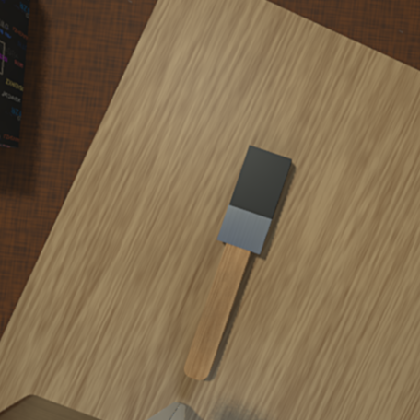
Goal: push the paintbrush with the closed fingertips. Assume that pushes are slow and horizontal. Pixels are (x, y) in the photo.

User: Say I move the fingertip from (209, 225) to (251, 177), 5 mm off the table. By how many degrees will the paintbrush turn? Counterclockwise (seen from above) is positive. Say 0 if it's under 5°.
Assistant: -7
